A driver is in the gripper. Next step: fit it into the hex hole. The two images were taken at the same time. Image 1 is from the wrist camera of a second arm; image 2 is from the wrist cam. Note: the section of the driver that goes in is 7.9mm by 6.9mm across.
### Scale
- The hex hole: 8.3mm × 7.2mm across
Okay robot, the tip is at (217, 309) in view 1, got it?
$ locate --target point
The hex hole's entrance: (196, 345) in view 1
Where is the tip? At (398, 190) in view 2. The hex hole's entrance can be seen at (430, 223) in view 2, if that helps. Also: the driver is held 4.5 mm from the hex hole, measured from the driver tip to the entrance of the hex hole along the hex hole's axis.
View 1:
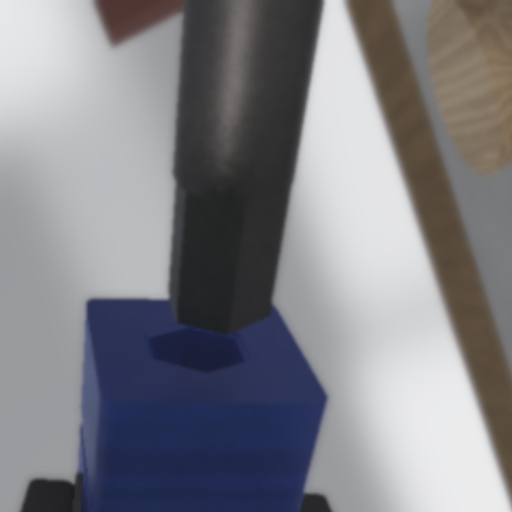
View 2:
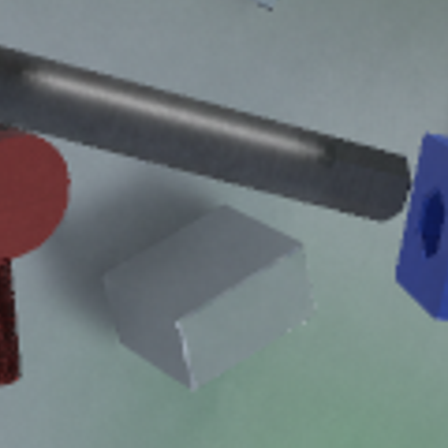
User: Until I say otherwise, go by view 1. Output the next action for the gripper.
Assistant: Swing the driver's back end 8° farther from the camera, pivoting on its tip. Shift the driver 1 mm left and 3 mm farther from the camera. Then guide it straight in.
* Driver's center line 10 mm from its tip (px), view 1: (232, 174)
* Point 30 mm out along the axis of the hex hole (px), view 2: (175, 190)
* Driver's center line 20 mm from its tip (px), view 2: (236, 147)
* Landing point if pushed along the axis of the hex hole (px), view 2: (435, 195)
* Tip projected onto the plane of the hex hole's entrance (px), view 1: (208, 364)

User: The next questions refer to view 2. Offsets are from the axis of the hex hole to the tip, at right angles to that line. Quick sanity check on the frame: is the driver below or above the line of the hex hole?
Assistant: Above

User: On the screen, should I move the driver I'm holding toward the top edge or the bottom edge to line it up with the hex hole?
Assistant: bottom
